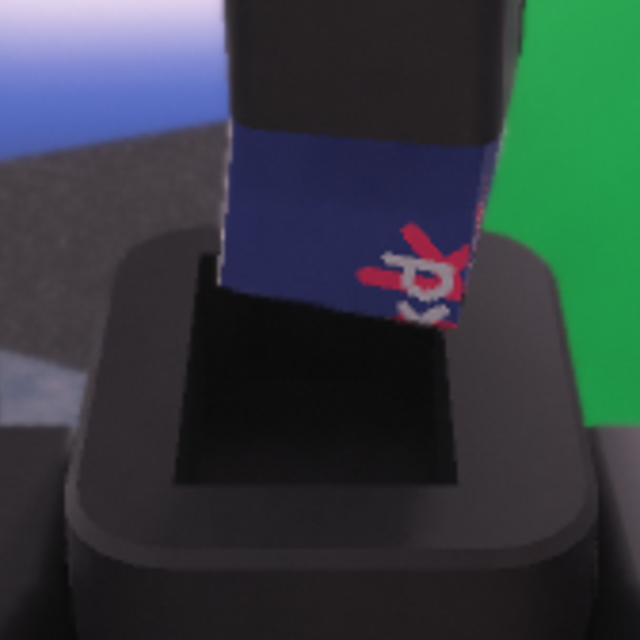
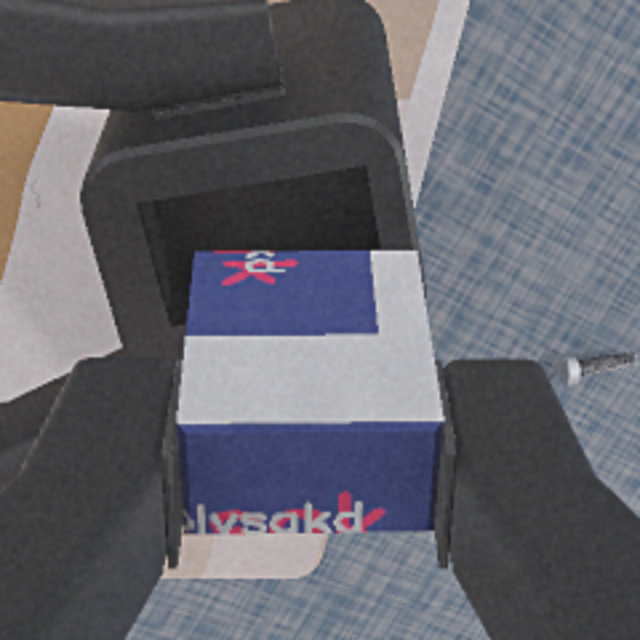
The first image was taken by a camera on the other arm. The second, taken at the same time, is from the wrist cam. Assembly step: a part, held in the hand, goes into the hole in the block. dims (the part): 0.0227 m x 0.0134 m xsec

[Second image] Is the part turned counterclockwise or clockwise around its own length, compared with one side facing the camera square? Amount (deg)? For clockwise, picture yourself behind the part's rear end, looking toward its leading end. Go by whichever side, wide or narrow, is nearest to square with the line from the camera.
clockwise, 1°
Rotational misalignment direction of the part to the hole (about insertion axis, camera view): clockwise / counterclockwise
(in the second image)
clockwise
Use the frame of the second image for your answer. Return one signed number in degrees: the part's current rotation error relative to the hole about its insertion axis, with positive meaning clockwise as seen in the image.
11
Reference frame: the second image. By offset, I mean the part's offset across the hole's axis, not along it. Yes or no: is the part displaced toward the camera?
No
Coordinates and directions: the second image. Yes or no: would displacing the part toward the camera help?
Yes
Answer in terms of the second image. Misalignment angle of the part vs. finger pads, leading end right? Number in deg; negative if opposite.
-1
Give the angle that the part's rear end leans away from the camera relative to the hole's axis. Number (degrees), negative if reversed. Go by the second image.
5
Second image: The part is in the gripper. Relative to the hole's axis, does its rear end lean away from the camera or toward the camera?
away
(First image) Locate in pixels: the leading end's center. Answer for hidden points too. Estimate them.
(369, 220)
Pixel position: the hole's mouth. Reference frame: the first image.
(317, 357)
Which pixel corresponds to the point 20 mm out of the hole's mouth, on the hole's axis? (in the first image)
(315, 54)
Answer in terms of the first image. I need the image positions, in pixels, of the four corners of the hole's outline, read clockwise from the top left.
(200, 252), (436, 252), (458, 484), (173, 484)
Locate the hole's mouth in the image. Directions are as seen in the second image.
(265, 248)
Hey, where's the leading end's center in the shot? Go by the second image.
(306, 300)
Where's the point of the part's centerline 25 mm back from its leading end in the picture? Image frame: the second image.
(310, 461)
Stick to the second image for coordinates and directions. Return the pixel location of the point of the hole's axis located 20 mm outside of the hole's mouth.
(258, 344)
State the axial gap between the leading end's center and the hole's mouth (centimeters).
0.73 cm
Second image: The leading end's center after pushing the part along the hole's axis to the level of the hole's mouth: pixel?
(306, 268)
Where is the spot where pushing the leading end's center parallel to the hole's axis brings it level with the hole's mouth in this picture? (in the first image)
(368, 322)
